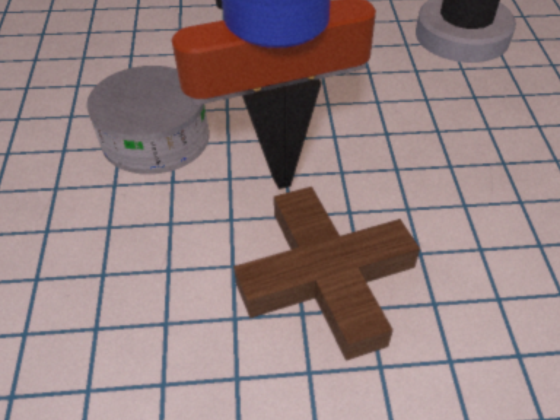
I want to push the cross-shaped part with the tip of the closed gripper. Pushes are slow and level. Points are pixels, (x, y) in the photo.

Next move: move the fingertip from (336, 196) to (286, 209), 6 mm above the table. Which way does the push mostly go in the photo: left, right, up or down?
left

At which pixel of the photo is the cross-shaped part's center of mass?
(327, 266)

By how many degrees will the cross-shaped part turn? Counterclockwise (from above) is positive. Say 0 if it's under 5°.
19
